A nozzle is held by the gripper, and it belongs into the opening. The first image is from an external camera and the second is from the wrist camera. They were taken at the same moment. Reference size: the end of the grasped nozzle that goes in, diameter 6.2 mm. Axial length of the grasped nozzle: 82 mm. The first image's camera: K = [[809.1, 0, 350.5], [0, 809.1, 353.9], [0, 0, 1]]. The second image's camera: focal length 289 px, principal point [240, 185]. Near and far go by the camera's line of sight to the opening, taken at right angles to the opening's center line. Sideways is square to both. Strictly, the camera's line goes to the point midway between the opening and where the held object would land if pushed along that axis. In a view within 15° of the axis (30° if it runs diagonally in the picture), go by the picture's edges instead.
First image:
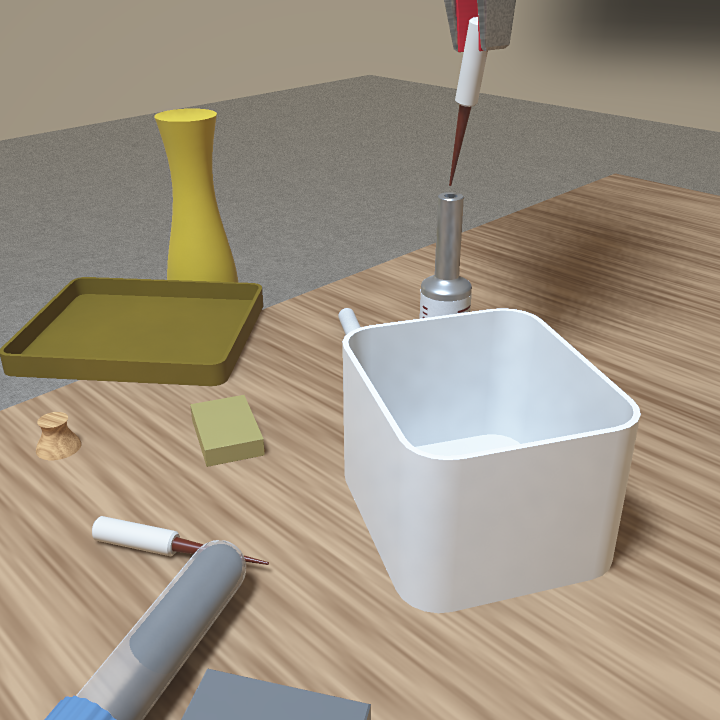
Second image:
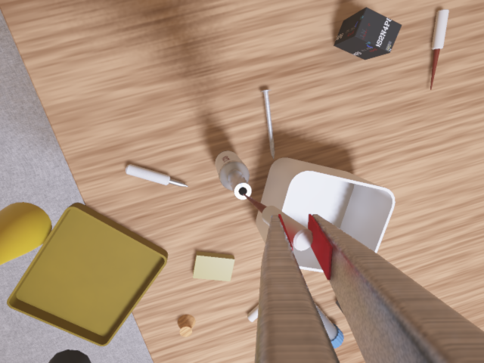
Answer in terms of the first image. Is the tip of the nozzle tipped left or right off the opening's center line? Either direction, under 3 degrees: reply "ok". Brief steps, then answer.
Tip at [450, 185]
50 mm back along its center line: [468, 90]
If it were straight, that would be at [455, 85]
The difference has a component of 13.2 px right
At about 2.09 px/mm, that's 13.2 / 2.09 = 6.3 mm
Its tail end leans asin(6.3 / 50) = 7° that way, so its tip points left
Answer: Left
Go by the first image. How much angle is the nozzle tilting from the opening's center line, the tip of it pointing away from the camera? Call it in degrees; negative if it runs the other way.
9
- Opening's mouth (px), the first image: [450, 195]
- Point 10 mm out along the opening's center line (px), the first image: [451, 176]
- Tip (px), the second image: [244, 194]
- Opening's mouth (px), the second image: [242, 191]
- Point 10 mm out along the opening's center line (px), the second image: [244, 195]
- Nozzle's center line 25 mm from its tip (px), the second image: [257, 204]
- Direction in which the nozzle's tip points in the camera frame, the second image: [-0.33, -0.23, 0.91]
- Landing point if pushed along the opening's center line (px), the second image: [242, 192]
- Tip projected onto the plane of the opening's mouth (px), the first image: [449, 196]
